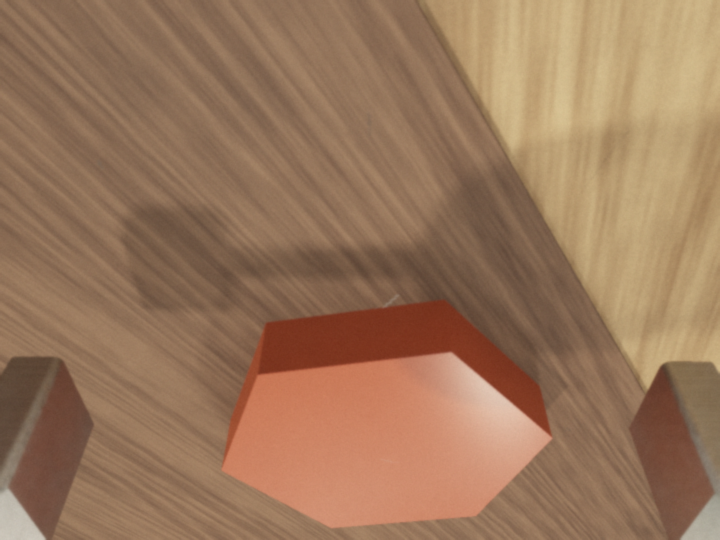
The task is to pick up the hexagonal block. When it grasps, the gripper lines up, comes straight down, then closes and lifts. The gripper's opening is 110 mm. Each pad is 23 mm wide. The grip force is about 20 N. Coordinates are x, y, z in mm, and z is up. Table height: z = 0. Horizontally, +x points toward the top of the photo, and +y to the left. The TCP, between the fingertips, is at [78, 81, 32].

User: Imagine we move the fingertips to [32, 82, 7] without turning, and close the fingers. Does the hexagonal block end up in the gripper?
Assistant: Yes.

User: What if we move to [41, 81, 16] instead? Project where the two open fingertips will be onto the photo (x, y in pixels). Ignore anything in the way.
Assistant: [144, 430] and [579, 433]
